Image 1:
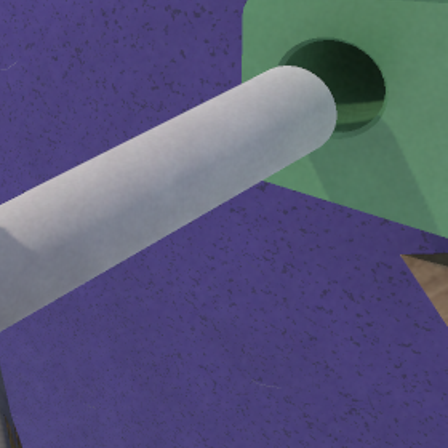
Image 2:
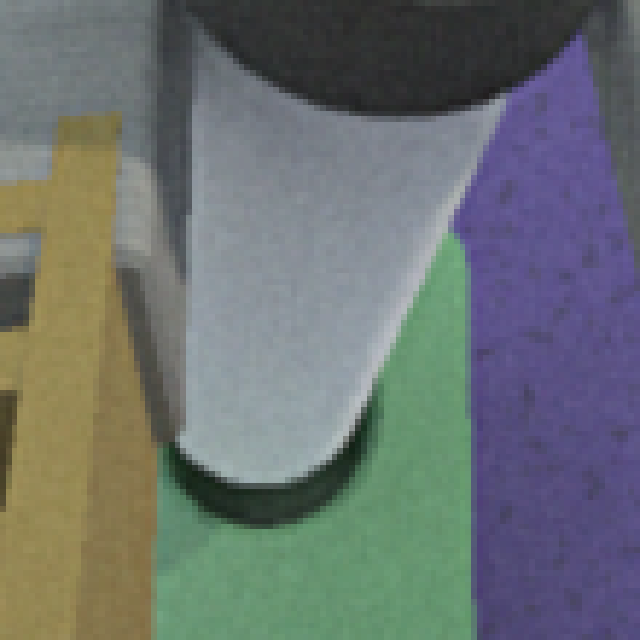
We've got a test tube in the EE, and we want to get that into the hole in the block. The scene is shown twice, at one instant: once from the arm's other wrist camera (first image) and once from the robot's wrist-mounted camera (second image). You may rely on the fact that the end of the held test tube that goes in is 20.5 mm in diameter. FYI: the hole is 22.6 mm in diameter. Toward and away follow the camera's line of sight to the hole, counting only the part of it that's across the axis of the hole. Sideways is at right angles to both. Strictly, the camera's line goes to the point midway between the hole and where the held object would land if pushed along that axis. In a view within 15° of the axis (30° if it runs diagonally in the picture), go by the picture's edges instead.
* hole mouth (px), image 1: (327, 90)
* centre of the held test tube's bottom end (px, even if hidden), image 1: (293, 109)
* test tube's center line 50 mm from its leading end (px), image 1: (125, 199)
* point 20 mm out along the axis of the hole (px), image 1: (271, 131)
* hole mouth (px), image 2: (263, 411)
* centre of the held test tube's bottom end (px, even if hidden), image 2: (260, 378)
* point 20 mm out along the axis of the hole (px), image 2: (257, 375)
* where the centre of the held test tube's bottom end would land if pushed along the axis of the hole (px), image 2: (263, 395)
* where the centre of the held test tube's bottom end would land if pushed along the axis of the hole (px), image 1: (320, 88)
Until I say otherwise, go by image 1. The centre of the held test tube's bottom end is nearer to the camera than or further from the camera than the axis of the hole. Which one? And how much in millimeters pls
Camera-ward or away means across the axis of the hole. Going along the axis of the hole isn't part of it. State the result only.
further, 1.0 mm
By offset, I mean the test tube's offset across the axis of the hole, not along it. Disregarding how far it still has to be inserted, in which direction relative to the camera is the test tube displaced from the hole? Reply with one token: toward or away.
away
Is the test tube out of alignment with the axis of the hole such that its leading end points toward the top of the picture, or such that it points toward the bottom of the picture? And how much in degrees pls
down, 6°
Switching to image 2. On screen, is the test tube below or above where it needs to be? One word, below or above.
above
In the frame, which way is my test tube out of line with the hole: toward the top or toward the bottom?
top
